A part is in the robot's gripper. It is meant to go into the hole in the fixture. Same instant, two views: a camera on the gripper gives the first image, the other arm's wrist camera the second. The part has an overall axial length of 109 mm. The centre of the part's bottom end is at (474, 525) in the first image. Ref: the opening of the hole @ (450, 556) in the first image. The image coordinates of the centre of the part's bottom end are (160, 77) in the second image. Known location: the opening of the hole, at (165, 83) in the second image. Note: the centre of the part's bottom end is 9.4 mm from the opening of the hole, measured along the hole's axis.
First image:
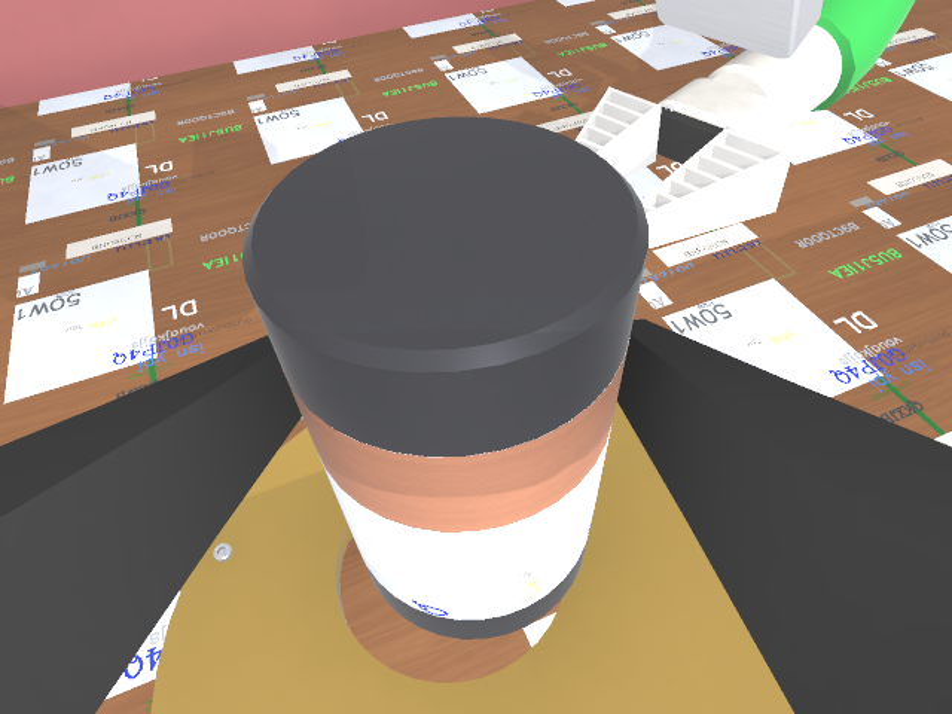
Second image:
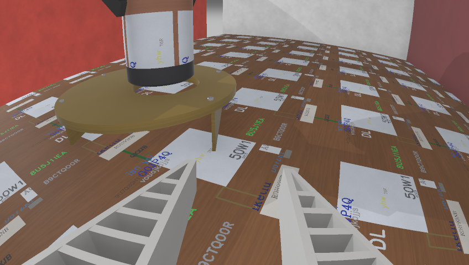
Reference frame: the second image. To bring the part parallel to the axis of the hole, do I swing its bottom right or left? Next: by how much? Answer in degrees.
0°
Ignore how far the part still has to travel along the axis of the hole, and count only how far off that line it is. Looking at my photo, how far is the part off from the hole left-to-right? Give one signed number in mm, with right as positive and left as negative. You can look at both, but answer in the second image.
-4.0 mm
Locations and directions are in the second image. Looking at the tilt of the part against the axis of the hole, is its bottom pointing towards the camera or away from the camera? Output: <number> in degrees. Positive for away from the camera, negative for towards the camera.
0
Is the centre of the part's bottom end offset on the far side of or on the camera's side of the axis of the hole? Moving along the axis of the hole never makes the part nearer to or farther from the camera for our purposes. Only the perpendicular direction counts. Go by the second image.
Camera's side
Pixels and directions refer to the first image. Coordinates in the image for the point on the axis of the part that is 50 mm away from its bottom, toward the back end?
(464, 425)
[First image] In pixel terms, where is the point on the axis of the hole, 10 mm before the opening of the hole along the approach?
(448, 541)
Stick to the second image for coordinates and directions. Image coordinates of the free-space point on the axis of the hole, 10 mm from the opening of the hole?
(164, 74)
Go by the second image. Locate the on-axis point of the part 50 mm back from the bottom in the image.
(157, 25)
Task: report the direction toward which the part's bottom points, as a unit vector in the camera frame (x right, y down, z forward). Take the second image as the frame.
[-0.02, 0.88, 0.48]
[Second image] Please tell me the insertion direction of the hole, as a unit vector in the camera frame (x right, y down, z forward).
[-0.02, 0.88, 0.48]
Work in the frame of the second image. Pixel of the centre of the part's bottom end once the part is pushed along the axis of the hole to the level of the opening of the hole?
(161, 86)
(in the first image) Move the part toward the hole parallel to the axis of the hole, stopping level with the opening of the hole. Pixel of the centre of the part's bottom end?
(475, 539)
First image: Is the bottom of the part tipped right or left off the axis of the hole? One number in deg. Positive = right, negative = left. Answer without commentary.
0
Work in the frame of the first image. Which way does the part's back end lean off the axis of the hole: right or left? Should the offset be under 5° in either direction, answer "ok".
ok
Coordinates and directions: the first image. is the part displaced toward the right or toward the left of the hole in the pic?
toward the right
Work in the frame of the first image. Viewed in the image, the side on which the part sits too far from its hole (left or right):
Right
